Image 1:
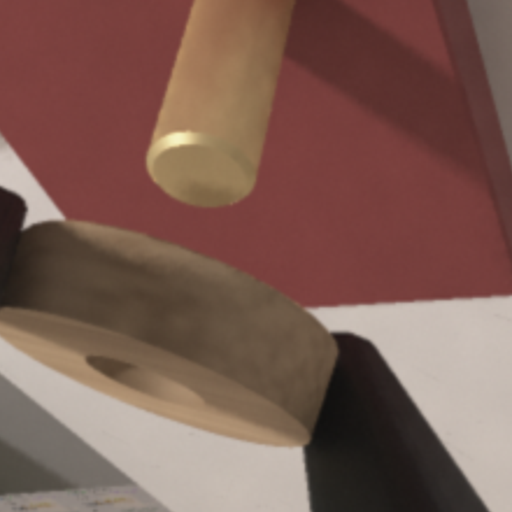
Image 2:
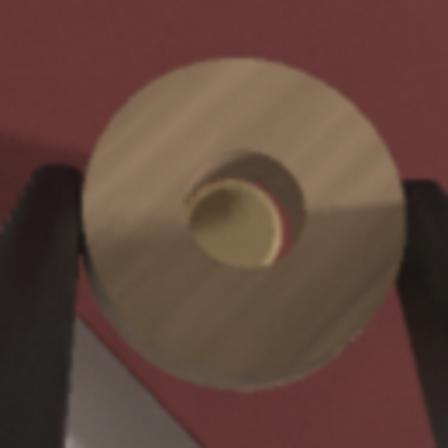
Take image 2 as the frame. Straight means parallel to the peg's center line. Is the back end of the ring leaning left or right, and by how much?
Right, 2.8°
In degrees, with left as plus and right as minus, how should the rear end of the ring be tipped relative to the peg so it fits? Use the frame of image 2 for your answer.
+2.8°
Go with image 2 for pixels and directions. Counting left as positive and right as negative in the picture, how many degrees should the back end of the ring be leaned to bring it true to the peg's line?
2.8°
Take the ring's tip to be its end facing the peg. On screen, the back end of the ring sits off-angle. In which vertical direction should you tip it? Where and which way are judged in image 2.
Down
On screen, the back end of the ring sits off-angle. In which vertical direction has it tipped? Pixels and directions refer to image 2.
Up
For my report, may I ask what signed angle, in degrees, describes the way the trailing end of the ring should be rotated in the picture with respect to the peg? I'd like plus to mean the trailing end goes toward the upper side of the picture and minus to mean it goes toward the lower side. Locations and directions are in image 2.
-17.7°
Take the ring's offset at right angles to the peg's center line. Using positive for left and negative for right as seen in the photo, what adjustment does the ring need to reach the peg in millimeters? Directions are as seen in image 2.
-0.9 mm
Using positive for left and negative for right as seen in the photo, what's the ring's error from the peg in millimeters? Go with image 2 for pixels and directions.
+0.9 mm
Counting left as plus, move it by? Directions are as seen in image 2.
-0.9 mm
